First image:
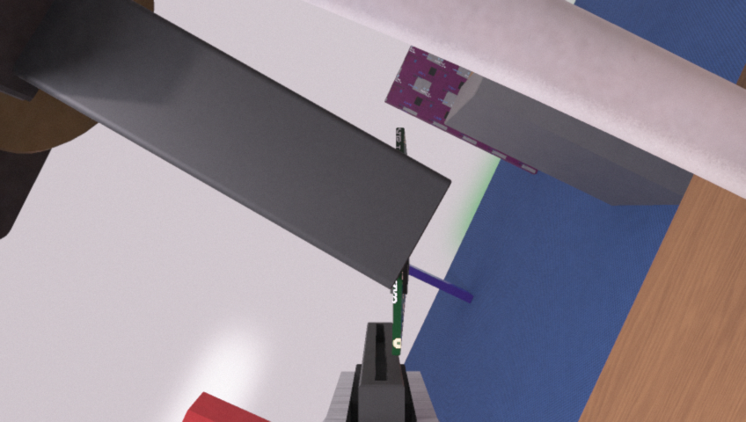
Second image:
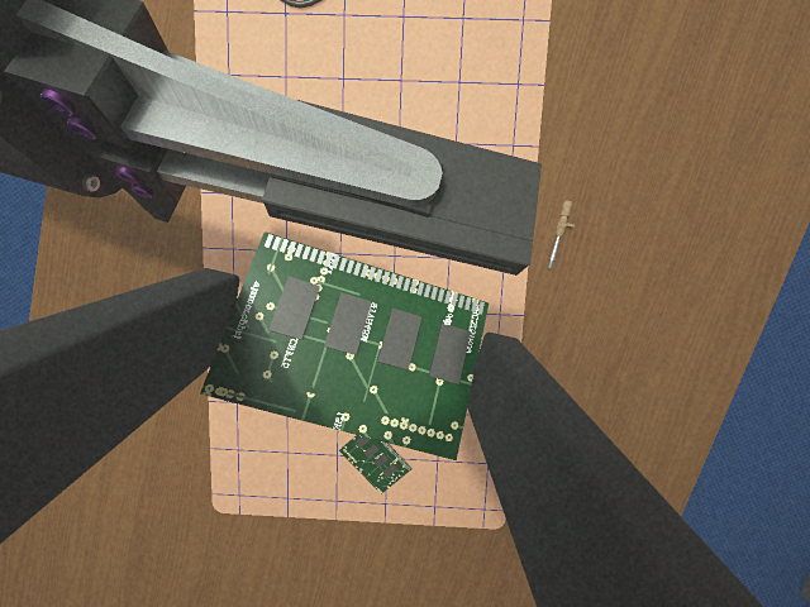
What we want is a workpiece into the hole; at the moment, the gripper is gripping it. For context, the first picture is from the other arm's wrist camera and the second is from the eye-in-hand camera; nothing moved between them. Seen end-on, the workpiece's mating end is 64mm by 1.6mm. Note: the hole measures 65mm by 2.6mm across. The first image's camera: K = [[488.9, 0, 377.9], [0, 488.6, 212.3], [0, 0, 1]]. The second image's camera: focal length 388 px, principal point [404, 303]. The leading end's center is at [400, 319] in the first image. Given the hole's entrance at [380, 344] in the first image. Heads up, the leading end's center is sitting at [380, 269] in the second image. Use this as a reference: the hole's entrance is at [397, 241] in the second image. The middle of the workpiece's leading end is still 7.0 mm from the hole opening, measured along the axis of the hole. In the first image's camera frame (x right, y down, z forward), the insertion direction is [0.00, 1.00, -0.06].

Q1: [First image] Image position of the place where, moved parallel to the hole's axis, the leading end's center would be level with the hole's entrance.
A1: [400, 347]
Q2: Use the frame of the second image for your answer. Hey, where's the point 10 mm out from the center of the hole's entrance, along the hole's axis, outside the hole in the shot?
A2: [389, 275]
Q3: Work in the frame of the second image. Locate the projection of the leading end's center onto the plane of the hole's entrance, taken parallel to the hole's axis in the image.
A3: [385, 246]
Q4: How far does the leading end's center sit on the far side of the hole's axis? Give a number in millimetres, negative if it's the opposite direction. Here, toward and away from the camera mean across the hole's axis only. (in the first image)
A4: -2.6
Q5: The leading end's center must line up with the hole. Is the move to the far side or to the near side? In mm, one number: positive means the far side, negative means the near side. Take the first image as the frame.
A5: 2.6
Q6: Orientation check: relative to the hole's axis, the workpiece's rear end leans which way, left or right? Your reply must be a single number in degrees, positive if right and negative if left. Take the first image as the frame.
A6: 1
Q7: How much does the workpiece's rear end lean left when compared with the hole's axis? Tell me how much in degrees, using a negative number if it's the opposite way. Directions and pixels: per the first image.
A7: -1
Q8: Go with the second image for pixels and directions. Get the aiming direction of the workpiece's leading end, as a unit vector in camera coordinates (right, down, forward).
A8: [0.25, -0.93, 0.27]
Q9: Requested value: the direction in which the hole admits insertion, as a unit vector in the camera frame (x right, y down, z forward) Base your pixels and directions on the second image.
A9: [0.19, -0.94, 0.28]
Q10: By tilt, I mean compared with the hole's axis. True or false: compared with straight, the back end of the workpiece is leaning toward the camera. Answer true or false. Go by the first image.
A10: true
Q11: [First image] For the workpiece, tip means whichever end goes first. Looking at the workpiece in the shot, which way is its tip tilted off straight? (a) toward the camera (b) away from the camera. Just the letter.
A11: b
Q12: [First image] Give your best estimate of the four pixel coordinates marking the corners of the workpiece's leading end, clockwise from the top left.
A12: [400, 298], [405, 298], [400, 354], [392, 353]
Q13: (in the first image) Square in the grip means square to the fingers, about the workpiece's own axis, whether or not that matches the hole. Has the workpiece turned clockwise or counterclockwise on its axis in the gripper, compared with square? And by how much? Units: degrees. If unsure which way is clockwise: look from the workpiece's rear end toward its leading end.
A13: 4° clockwise
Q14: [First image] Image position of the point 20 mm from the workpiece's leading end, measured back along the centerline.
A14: [402, 240]
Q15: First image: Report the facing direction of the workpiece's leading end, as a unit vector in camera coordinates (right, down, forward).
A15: [-0.02, 1.00, 0.00]
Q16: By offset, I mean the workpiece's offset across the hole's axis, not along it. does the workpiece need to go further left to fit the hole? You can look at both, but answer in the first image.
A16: yes
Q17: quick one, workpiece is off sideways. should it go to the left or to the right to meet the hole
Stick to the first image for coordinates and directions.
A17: to the left
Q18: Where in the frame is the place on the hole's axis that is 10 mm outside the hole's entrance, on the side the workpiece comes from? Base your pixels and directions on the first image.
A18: [380, 305]
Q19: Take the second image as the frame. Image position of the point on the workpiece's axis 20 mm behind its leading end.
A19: [360, 338]
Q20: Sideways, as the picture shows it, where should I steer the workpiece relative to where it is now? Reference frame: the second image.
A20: Further right
